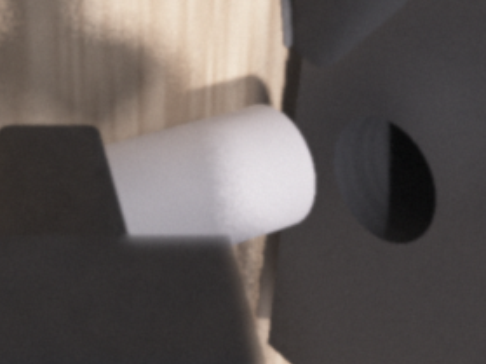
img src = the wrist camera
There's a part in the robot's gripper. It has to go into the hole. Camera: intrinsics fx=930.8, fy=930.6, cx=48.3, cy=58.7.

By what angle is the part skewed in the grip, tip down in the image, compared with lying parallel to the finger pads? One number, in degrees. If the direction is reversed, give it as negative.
0.1
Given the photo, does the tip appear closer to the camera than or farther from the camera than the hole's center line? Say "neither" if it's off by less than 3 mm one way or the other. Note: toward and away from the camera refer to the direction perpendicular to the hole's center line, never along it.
farther
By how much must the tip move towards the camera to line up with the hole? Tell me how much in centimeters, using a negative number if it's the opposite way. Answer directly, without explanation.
0.98
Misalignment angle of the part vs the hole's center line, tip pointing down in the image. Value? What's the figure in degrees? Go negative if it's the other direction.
0.9
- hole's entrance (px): (382, 180)
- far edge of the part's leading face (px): (240, 176)
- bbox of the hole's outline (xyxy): [334, 116, 436, 243]
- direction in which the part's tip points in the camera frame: [0.89, -0.19, 0.42]
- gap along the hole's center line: 1.22 cm
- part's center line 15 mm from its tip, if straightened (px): (202, 186)
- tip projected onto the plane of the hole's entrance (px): (326, 147)
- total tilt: 1.3 degrees
